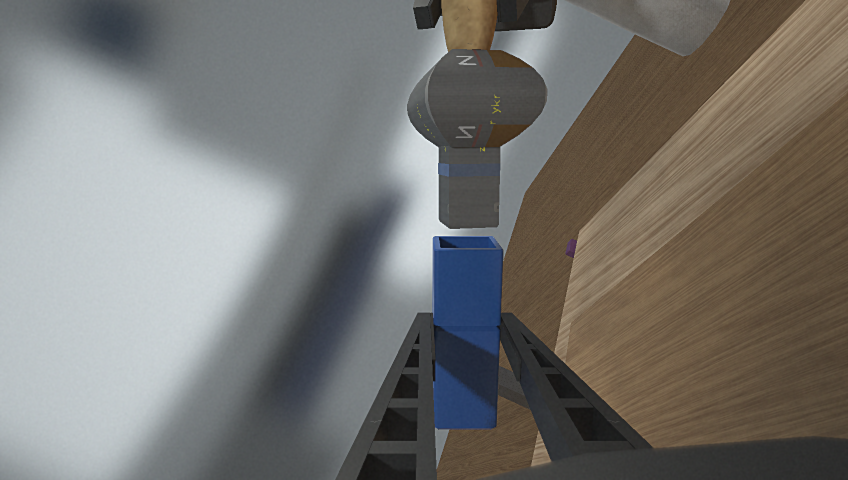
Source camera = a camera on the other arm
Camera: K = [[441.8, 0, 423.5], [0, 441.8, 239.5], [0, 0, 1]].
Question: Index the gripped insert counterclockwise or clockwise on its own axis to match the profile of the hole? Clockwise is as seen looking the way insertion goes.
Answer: Clockwise
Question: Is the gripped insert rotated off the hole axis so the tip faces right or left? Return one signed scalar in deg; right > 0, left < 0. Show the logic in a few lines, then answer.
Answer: Tip at (467, 224)
50 mm back along its center line: (469, 30)
If it were straight, that would be at (471, 30)
The difference has a component of 2.1 px left
At about 3.95 px/mm, that's 2.1 / 3.95 = 0.5 mm
Its tail end leans asin(0.5 / 50) = 1° that way, so its tip points right
Answer: 1
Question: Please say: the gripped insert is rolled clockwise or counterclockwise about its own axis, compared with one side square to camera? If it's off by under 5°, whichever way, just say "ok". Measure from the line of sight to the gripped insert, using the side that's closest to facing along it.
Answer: Counterclockwise
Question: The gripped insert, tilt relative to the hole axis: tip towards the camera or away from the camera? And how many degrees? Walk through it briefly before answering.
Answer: If it were straight, the gripped insert would be seen about 80° from end-on
It's seen about 81° from end-on
Its tail end leans 81 - 80 = 1° away from the camera, so its tip points towards the camera
Answer: 1° towards
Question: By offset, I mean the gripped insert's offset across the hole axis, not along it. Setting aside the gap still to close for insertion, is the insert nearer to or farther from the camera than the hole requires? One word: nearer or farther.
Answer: nearer
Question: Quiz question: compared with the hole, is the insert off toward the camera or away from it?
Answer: Toward it
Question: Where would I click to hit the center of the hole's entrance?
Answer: (466, 242)
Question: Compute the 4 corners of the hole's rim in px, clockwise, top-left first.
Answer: (438, 236), (488, 236), (496, 248), (440, 248)
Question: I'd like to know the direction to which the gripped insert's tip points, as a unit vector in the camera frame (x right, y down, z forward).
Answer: [0.01, 0.98, 0.20]
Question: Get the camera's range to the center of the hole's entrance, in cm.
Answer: 12.9 cm
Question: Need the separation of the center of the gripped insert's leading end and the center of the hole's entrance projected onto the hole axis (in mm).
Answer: 6.1
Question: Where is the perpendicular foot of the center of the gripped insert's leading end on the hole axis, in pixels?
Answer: (466, 221)
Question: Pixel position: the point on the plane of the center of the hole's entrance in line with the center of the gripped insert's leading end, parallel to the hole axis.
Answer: (466, 245)
